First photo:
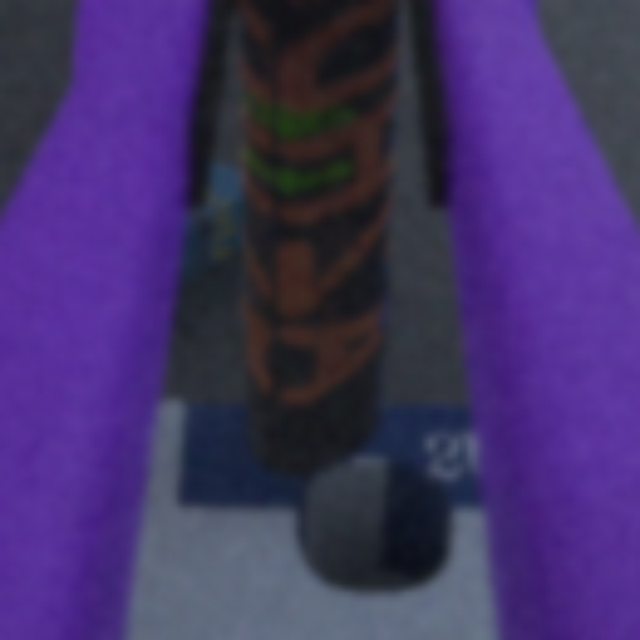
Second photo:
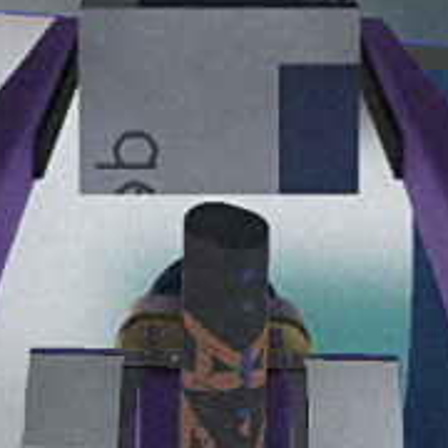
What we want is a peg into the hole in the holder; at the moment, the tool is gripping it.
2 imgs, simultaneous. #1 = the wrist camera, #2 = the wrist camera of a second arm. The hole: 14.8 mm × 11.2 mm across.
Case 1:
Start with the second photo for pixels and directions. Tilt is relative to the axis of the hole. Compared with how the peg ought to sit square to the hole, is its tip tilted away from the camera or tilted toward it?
Toward it
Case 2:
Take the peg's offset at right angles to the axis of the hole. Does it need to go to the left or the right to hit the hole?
right
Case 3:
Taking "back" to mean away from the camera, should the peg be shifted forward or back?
back
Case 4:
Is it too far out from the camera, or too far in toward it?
Too far in toward the camera, 5.5 mm.
